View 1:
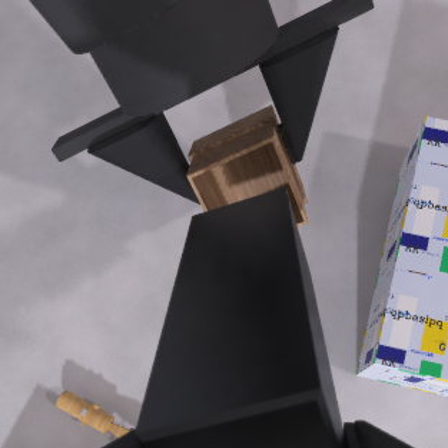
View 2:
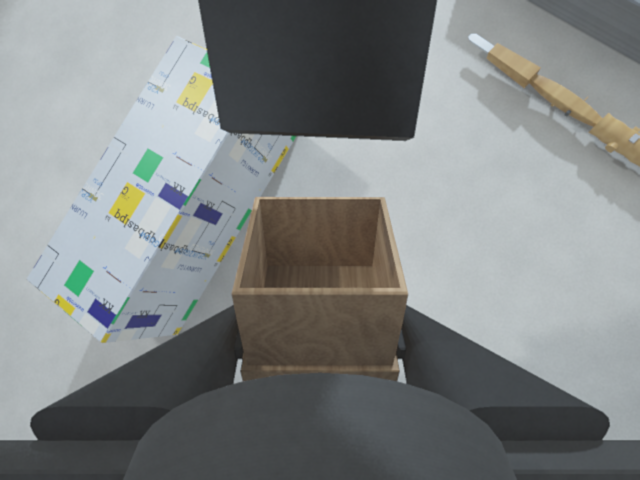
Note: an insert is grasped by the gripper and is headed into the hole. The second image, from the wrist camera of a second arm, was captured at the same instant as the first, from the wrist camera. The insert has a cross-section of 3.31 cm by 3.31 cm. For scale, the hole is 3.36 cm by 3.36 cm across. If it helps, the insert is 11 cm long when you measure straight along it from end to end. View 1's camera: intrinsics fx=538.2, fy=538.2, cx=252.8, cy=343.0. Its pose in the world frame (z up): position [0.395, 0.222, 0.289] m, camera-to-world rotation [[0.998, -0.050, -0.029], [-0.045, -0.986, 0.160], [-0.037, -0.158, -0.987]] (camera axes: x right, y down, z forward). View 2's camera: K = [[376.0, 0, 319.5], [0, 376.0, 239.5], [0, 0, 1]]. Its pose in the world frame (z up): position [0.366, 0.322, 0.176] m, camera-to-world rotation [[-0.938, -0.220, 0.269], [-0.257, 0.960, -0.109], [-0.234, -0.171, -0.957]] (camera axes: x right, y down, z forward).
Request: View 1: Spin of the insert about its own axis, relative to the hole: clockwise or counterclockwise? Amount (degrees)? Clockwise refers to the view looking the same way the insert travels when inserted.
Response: Clockwise, 6°
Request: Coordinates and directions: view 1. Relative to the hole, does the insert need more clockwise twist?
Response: No.
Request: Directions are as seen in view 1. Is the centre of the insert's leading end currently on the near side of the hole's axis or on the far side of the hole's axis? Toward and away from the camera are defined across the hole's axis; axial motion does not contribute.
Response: Far side
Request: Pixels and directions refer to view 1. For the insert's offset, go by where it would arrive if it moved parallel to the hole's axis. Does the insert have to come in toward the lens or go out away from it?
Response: in
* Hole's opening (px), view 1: [249, 200]
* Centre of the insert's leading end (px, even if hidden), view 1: [253, 244]
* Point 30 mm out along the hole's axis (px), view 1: [248, 228]
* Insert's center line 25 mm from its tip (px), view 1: [253, 275]
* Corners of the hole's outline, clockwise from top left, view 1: [191, 178], [272, 141], [304, 221], [228, 252]
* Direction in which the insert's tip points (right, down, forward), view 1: [0.00, -0.55, 0.84]
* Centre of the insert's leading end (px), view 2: [324, 105]
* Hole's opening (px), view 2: [319, 237]
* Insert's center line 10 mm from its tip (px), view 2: [325, 52]
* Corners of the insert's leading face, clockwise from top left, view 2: [267, 80], [396, 85], [405, 141], [230, 133]
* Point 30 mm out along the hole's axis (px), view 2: [319, 115]
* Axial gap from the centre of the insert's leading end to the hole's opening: 30 mm
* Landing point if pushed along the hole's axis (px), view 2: [323, 222]
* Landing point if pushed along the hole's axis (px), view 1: [253, 214]
